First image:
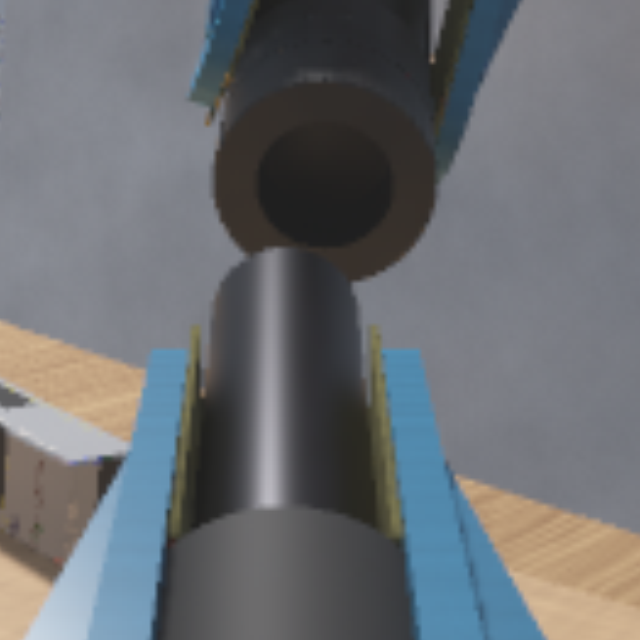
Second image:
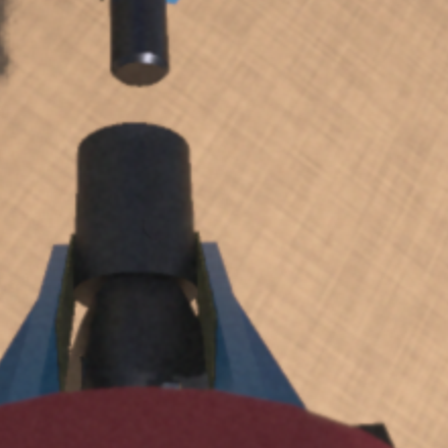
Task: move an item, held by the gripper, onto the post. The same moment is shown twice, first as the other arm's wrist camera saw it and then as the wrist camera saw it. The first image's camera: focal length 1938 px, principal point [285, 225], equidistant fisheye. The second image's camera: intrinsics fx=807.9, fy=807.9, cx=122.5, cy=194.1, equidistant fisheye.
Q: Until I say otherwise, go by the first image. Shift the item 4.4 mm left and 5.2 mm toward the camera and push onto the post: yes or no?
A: No. That move goes the wrong way. Swing the item's tail end 2° left and 4° away from the camera, pivoting on its leading end. Shift the item 4.4 mm left and 5.2 mm away from the camera. Then push it straight on.
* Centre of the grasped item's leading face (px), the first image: [324, 185]
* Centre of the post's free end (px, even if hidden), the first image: [285, 310]
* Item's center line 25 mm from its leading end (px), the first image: [329, 106]
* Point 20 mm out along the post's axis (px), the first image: [285, 242]
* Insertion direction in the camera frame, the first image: [0.00, 0.33, -0.95]
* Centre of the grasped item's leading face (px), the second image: [133, 152]
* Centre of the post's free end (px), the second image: [140, 74]
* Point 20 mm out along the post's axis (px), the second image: [142, 151]
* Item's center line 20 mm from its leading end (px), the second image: [134, 237]
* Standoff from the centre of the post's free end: 23.2 mm
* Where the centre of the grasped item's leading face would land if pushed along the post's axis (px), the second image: [131, 60]
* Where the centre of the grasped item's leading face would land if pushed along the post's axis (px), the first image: [329, 259]
